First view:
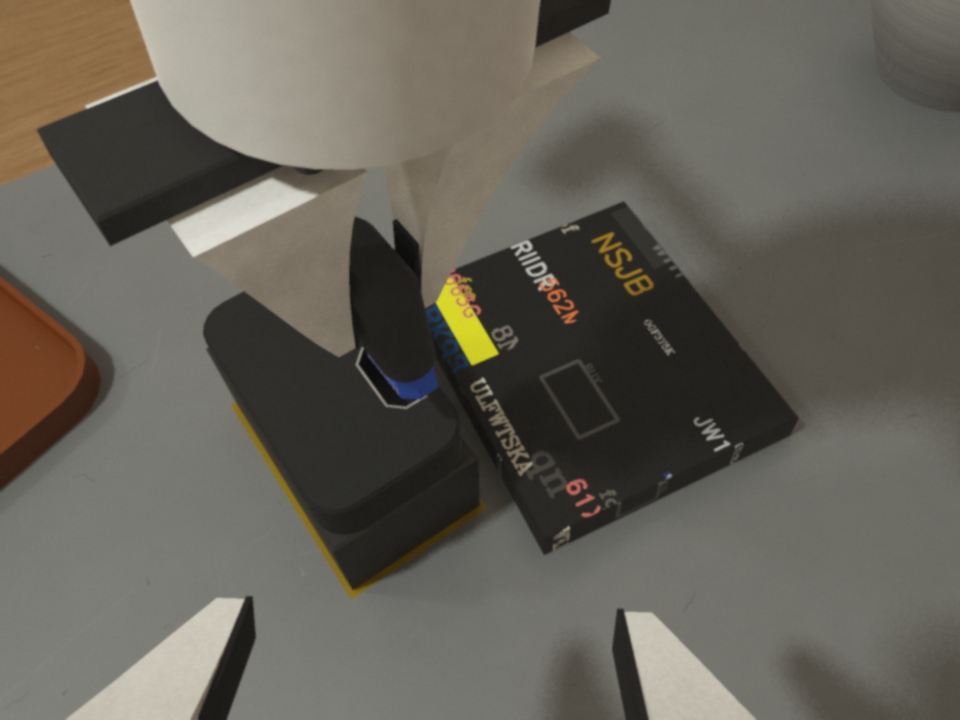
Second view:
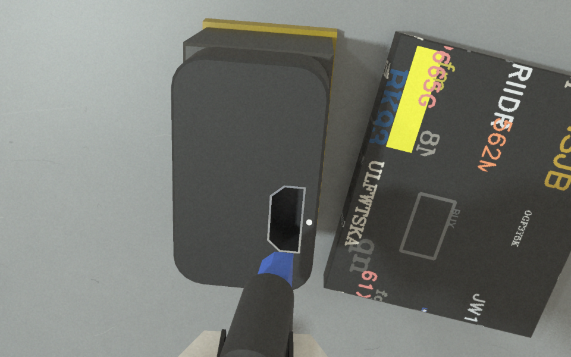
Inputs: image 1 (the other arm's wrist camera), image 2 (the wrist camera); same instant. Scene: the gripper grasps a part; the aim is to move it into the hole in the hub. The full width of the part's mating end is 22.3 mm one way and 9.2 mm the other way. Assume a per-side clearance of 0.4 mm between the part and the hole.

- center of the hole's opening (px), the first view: (387,375)
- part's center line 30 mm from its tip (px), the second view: (259,351)

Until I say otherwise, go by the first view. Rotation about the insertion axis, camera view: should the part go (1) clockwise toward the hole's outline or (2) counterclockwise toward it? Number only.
1

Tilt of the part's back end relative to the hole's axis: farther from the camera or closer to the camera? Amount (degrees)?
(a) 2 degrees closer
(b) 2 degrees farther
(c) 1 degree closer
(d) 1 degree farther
a
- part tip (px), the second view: (276,283)

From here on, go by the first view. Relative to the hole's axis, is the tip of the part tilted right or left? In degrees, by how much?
right, 3 degrees
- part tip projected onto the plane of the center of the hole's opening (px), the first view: (406,404)
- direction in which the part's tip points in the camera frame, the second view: [0.13, -0.38, 0.92]
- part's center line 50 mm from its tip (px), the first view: (363,256)
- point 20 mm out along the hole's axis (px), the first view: (379,338)
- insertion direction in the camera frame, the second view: [0.06, -0.39, 0.92]
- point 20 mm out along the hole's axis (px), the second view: (281,250)
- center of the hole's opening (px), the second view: (285,219)

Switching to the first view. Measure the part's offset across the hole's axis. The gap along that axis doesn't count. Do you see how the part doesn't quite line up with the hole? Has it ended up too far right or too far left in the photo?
It's ended up too far right.
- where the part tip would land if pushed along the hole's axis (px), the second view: (281,248)
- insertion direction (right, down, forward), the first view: [0.01, 0.50, 0.86]

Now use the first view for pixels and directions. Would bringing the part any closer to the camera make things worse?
Yes

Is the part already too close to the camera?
Yes
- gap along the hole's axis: 20.9 mm
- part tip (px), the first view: (399,367)
